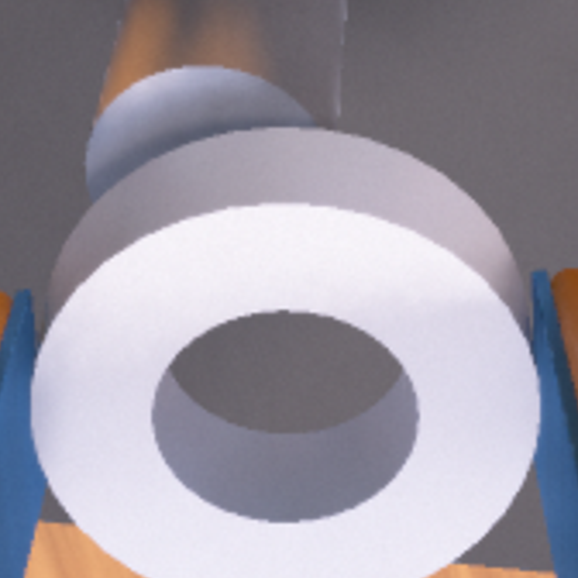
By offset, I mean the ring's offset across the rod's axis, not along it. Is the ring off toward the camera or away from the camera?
away from the camera

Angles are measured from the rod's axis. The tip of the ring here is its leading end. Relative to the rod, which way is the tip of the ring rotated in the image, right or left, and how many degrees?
Left, 3 degrees

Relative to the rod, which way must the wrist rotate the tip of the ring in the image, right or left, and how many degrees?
Right, 3 degrees

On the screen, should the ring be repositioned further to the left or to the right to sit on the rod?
It should be repositioned further to the left.

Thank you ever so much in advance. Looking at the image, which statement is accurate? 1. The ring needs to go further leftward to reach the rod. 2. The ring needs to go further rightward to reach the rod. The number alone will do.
1

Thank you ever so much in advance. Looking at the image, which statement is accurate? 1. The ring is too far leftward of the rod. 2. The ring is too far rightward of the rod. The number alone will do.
2
